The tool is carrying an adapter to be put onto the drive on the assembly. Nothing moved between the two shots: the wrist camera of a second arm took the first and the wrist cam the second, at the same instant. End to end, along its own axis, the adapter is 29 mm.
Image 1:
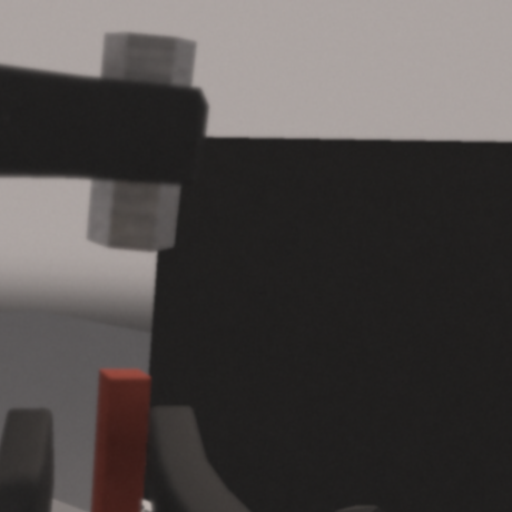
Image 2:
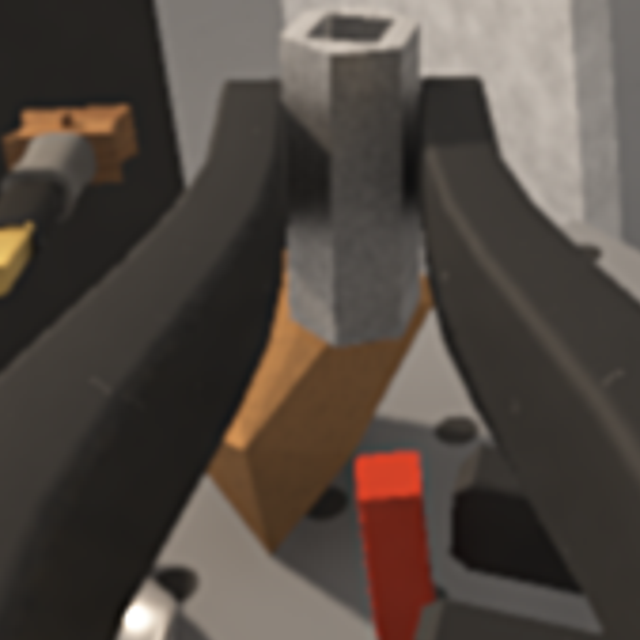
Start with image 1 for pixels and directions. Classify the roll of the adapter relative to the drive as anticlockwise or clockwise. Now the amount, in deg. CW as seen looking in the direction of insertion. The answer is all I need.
Clockwise, 17 degrees

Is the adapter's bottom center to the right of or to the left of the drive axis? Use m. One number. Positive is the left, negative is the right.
0.0005

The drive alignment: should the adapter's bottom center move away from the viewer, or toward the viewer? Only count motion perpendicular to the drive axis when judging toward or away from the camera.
Toward

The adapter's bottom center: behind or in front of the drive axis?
Behind

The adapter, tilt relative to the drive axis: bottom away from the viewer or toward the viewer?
Away
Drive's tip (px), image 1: (124,373)
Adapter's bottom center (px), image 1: (129,244)
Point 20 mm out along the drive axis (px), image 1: (133,239)
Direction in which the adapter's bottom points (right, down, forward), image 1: [-0.09, 0.96, 0.25]
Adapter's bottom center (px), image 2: (355,311)
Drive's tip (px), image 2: (388,475)
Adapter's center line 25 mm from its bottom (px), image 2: (351,71)
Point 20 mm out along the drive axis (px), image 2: (366,302)
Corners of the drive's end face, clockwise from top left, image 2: (356,457), (417,451), (421,493), (357,500)
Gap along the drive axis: 0.0192 m
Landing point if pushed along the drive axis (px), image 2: (376,477)
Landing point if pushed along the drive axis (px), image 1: (121,371)

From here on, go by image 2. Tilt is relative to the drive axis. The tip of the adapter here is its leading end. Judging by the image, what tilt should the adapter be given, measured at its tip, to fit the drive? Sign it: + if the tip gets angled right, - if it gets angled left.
6°
